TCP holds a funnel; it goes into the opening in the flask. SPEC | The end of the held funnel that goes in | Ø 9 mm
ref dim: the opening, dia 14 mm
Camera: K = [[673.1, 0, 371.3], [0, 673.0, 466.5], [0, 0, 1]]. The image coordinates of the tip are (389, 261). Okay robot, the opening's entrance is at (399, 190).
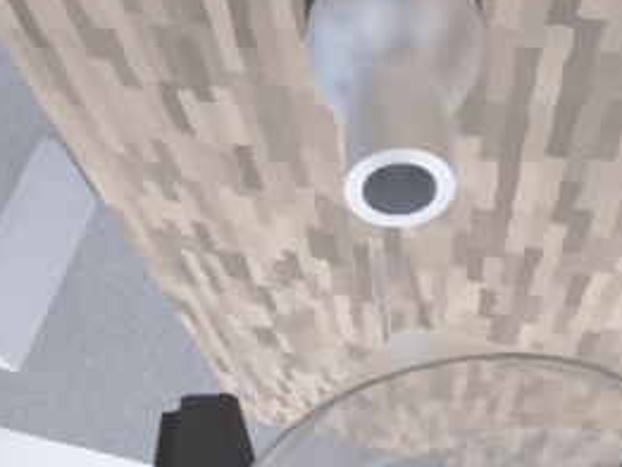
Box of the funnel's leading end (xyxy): [370, 244, 409, 278]
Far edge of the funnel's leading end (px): (391, 278)
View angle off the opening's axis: 50 degrees
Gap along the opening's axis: 13.1 mm
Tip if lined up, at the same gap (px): (401, 251)
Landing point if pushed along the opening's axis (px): (387, 202)
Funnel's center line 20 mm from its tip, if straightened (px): (393, 360)

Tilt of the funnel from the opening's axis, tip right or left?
Left

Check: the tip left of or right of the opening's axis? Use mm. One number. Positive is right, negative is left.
-2.3

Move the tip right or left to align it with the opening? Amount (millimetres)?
2.3 mm right

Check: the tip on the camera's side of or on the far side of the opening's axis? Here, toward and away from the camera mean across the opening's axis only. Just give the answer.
Far side

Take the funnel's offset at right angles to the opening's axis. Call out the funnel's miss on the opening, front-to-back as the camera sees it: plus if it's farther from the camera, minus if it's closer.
+2.9 mm

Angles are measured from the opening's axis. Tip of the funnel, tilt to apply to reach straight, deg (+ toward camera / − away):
21°
